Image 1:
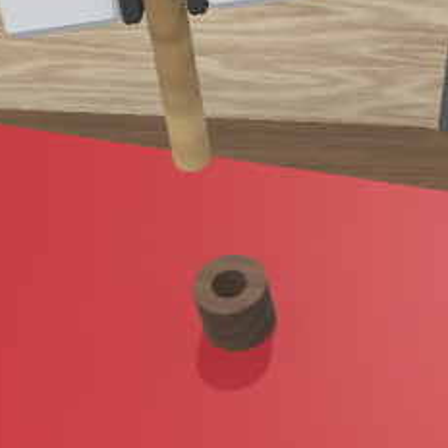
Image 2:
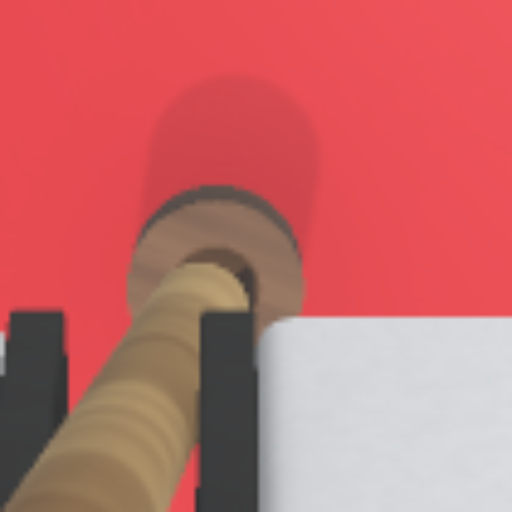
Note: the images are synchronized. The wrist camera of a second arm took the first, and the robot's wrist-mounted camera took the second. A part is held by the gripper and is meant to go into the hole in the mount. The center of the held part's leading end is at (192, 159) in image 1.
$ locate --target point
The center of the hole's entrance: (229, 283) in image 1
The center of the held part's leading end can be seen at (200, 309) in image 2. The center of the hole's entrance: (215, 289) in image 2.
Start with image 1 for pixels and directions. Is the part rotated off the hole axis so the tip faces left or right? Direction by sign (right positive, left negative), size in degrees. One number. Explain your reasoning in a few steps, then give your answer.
Tip at (192, 159)
20 mm back along its center line: (169, 29)
If it were straight, that would be at (156, 31)
The difference has a component of 12.8 px right
At about 9.31 px/mm, that's 12.8 / 9.31 = 1.4 mm
Its rear end leans asin(1.4 / 20) = 4° that way, so its tip points left
Answer: -4

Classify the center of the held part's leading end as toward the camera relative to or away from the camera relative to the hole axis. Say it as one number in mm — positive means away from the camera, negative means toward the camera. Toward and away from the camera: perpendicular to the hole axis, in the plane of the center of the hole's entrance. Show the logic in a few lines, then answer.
Tip at (192, 159), hole at (229, 283)
Gap along the axis ≈ 26.8 mm
Pushed straight in, it lands at (232, 301)
Its miss has a component of 17.9 px toward the camera
Scale that way ≈ 5.94 px/mm
Offset = 17.9 / 5.94 = 3.0 mm
Answer: -3.0
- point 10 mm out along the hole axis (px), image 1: (215, 233)
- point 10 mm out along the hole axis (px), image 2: (213, 317)
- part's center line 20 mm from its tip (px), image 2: (156, 390)
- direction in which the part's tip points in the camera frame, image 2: [0.07, -0.15, 0.99]
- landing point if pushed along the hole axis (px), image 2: (208, 235)
